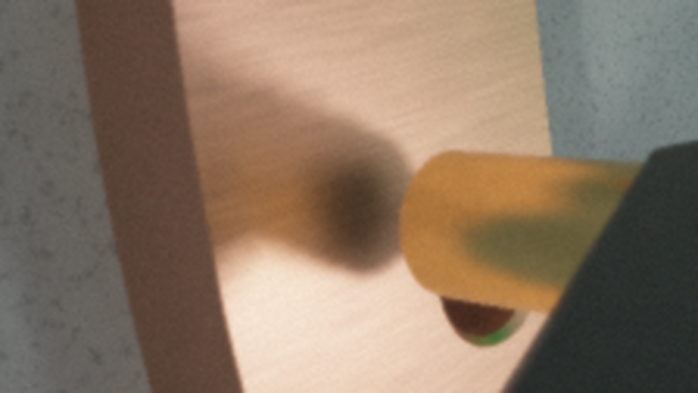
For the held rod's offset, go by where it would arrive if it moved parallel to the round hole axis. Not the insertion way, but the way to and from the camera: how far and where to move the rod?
22.6 mm farther from the camera
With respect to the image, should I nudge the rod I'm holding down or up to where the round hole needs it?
down
